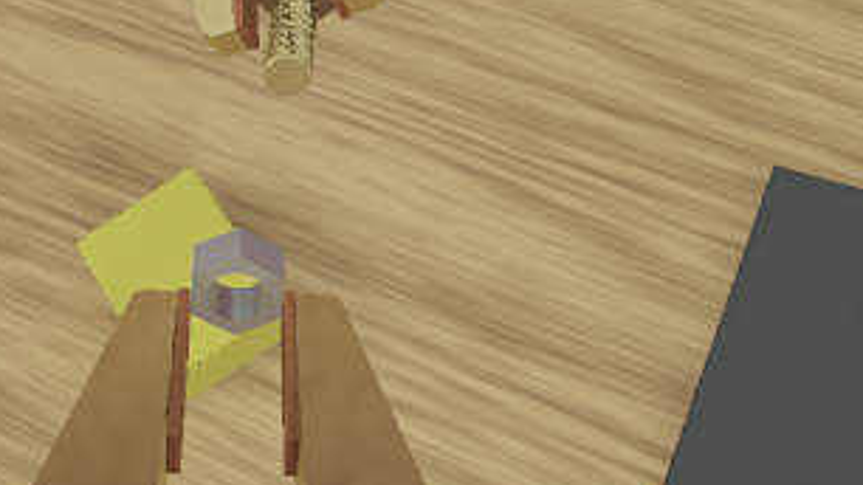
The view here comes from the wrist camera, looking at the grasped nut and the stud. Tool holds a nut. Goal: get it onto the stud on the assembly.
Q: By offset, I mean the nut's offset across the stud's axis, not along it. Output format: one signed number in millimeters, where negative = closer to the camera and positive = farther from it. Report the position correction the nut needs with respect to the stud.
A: -6
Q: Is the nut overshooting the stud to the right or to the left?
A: left
